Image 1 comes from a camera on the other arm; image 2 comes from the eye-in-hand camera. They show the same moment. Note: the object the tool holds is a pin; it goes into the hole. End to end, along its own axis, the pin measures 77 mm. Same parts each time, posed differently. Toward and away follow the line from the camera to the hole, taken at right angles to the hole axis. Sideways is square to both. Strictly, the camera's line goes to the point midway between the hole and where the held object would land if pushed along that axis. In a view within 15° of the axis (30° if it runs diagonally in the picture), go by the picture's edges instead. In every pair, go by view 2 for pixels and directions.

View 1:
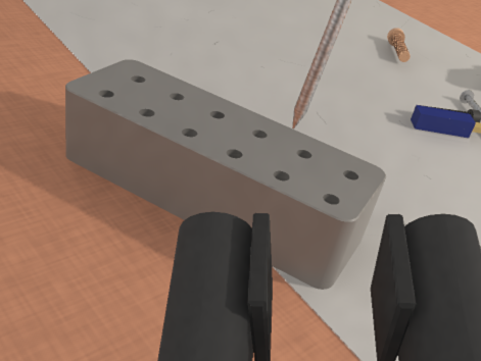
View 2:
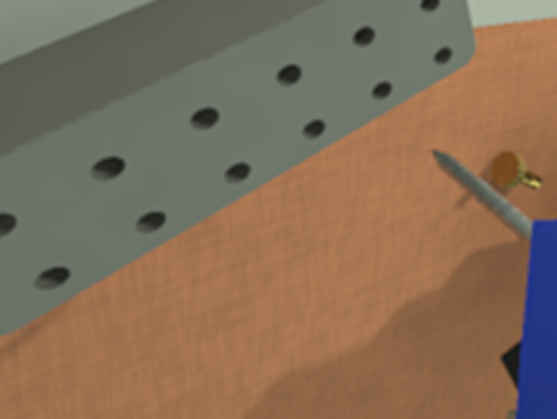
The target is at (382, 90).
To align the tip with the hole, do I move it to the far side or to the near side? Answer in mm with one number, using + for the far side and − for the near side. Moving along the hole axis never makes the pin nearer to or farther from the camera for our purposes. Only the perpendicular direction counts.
-5
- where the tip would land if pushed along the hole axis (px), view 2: (391, 101)

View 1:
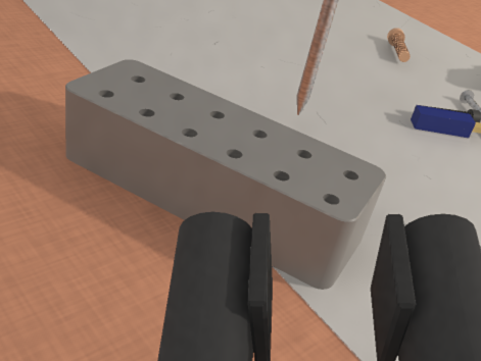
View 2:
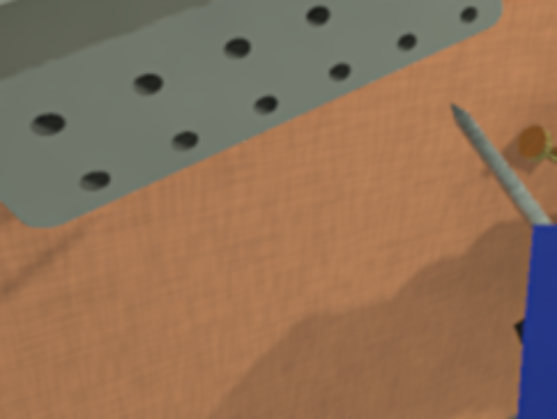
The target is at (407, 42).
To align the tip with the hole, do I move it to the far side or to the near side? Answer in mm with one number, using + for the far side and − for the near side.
-3
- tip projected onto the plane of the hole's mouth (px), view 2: (412, 47)

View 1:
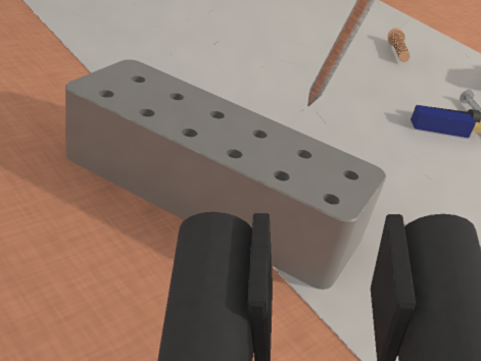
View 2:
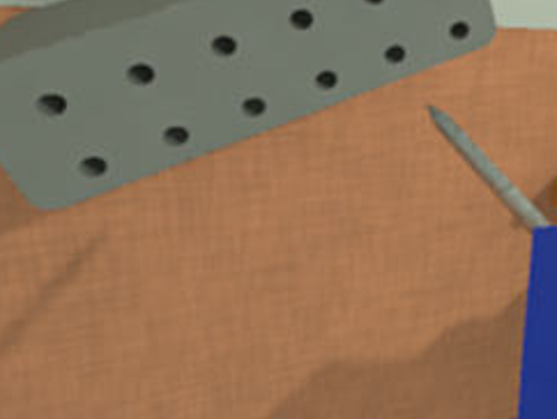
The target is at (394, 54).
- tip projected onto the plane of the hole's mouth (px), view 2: (404, 51)

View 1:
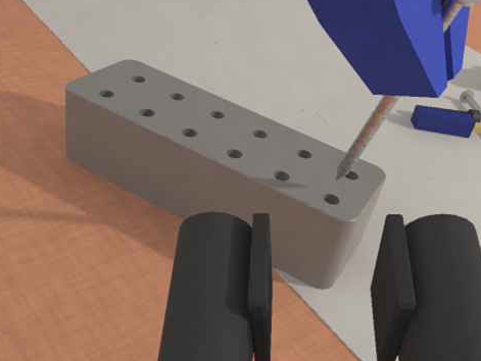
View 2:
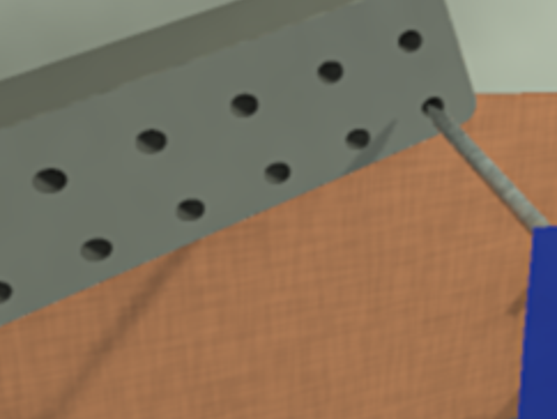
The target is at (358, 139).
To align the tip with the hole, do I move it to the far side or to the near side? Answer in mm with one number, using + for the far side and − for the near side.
4
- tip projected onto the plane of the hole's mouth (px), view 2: (423, 95)

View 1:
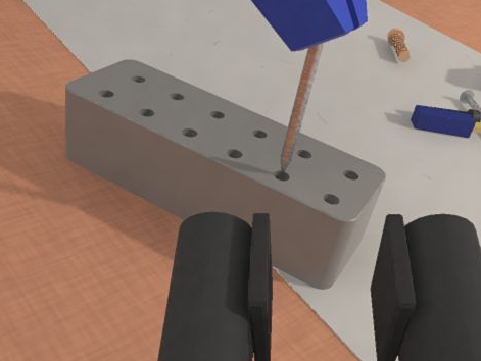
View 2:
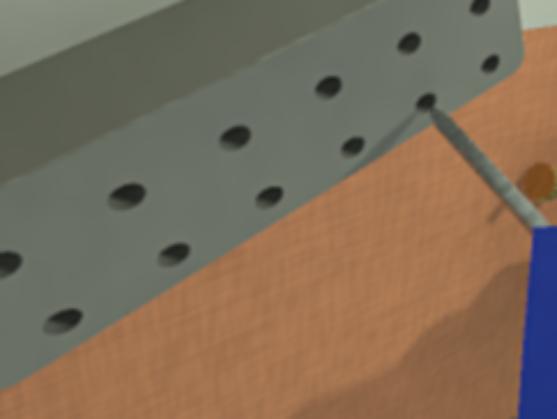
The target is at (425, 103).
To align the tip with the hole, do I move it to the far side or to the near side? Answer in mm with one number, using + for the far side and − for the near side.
0
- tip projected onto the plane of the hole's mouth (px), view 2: (425, 103)

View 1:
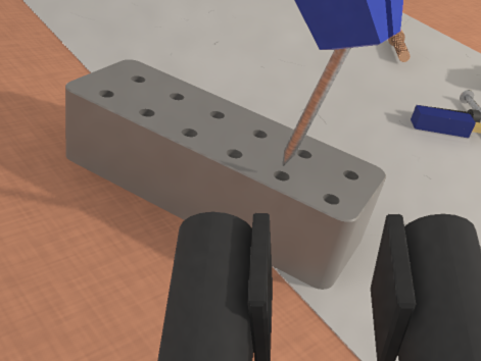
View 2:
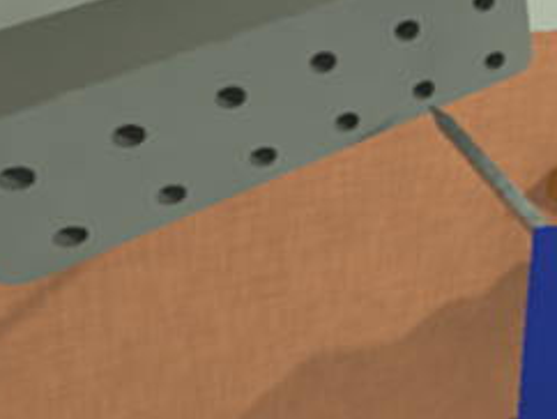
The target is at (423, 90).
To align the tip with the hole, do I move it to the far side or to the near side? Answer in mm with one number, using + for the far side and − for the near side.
-1
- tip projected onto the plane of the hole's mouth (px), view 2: (424, 93)
